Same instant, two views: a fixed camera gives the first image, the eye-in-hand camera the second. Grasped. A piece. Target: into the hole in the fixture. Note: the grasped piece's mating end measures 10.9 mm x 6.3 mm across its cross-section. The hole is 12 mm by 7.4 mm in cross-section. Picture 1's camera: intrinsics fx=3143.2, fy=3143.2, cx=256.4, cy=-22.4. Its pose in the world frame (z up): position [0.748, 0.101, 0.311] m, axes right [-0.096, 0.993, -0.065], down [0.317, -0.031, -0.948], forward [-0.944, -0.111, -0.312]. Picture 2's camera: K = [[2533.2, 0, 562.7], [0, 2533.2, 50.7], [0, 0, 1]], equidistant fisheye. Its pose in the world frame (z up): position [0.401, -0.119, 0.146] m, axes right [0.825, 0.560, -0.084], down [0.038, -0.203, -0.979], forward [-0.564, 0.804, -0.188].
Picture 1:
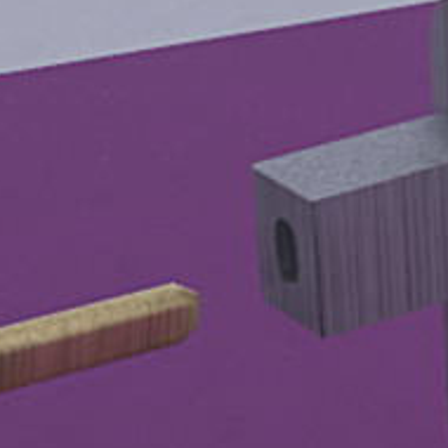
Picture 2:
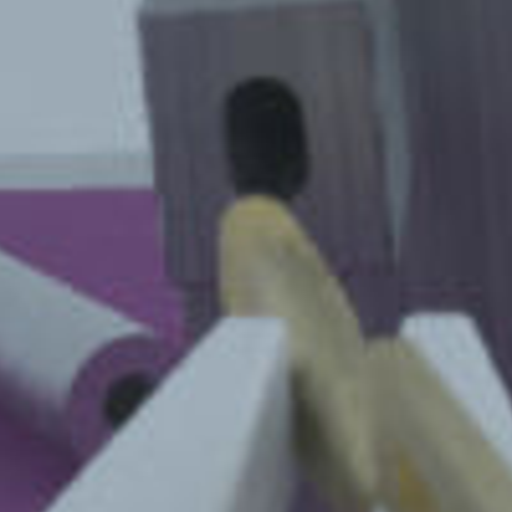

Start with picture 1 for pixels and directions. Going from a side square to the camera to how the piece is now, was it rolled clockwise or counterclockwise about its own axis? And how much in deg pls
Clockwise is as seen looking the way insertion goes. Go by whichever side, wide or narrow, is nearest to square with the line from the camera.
clockwise, 30°
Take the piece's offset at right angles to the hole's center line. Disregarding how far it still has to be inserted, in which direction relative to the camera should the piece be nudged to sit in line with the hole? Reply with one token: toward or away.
toward
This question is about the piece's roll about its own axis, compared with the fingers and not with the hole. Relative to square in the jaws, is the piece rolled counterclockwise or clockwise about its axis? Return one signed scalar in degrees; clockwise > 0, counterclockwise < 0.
-1
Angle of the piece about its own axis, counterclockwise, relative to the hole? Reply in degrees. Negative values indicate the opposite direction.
-4
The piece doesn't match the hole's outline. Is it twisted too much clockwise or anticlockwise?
clockwise
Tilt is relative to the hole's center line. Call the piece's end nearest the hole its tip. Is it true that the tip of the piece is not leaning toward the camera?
Yes
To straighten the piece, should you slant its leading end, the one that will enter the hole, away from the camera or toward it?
toward
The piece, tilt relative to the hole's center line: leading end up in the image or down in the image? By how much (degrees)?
down, 1°
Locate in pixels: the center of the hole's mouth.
x=286, y=251
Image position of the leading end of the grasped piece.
x=193, y=309
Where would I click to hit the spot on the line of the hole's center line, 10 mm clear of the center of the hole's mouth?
x=235, y=266
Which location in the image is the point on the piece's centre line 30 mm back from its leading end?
x=50, y=347
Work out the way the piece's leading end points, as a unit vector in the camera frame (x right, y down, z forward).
[0.76, -0.14, 0.63]
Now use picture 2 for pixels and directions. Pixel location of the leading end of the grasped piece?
x=255, y=256
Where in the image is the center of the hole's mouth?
x=265, y=142
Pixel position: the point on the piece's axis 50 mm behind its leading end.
x=310, y=366
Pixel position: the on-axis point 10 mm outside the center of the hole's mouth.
x=255, y=168
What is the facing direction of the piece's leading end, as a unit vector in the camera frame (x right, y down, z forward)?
[-0.19, -0.06, 0.98]
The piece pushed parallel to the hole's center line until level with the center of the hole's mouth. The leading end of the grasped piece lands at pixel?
x=274, y=200
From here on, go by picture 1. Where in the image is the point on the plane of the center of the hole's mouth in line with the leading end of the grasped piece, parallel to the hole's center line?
x=289, y=280
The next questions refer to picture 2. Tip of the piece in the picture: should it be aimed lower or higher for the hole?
higher
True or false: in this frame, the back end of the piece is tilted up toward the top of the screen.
True
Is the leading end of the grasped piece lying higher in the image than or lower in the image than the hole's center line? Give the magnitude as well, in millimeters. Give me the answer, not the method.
lower, 5.4 mm
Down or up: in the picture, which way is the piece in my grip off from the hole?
down
